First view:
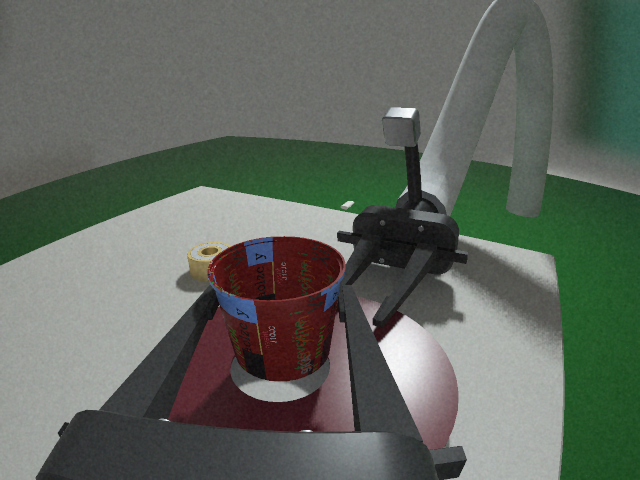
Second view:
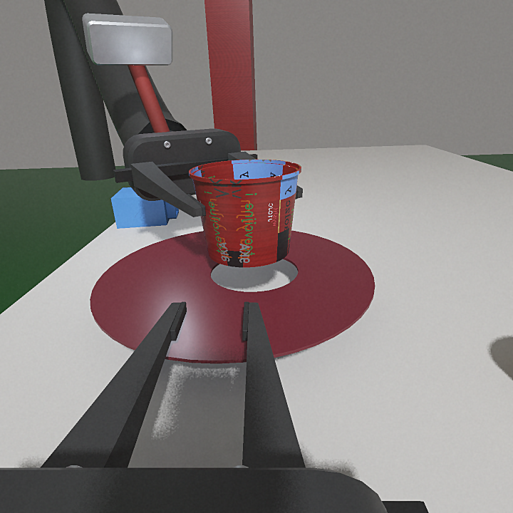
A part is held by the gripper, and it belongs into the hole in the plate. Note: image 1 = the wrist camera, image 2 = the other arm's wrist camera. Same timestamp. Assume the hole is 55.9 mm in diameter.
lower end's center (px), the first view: (282, 347)
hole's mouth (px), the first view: (279, 364)
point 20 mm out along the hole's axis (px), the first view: (277, 337)
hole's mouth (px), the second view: (254, 270)
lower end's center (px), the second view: (248, 250)
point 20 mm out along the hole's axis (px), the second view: (253, 241)
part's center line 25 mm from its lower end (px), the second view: (247, 211)
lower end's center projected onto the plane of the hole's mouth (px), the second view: (249, 270)
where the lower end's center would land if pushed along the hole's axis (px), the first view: (283, 366)
